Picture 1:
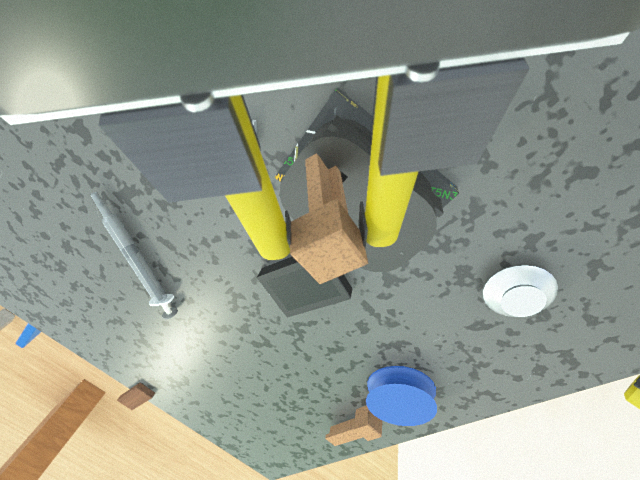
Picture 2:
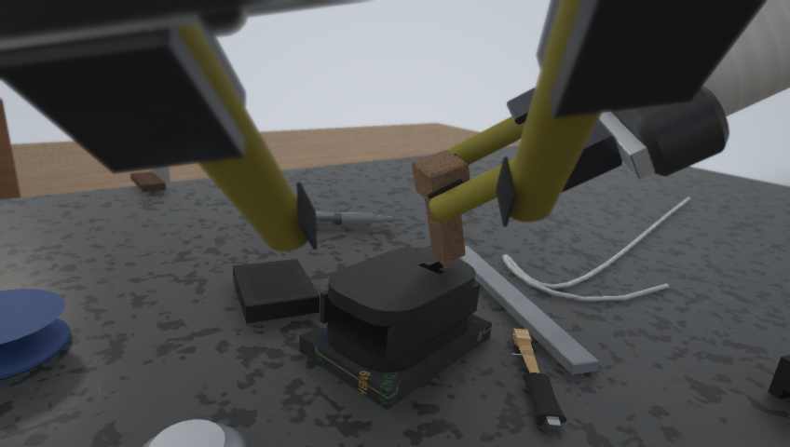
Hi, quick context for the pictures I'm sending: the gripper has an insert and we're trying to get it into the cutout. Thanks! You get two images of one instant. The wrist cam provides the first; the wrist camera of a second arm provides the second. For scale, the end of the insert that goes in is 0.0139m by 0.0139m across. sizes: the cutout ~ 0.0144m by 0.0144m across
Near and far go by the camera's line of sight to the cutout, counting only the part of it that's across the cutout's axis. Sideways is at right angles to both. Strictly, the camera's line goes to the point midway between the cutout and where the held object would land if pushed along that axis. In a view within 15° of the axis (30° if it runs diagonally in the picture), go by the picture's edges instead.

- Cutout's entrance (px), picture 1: x=326, y=178
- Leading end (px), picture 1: x=319, y=168
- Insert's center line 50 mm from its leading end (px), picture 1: x=328, y=248
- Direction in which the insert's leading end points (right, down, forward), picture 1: [-0.07, -0.71, 0.70]
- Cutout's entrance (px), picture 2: x=437, y=265
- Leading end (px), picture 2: x=451, y=257
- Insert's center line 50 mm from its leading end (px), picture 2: x=440, y=172
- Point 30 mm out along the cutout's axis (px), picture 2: x=443, y=211
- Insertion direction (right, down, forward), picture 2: [-0.07, 0.94, 0.33]
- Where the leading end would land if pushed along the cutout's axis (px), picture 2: x=450, y=265
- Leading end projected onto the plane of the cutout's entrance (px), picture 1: x=321, y=164

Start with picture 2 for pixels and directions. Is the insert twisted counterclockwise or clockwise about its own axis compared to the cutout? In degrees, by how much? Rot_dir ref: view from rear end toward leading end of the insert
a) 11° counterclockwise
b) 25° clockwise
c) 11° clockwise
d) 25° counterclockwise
b

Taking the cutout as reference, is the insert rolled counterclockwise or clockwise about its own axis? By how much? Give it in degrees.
Clockwise, 25°

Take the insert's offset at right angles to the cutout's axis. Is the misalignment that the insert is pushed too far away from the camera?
Yes

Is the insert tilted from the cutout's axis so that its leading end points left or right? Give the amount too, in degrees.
Right, 11°

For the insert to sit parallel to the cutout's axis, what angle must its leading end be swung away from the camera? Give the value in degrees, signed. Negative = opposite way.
-16

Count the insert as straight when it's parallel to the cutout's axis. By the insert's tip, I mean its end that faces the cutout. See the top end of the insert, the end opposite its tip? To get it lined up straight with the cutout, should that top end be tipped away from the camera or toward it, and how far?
Away from the camera, 16 degrees.

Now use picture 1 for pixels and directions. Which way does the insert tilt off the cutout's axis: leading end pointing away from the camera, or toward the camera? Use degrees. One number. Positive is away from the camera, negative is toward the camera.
-4
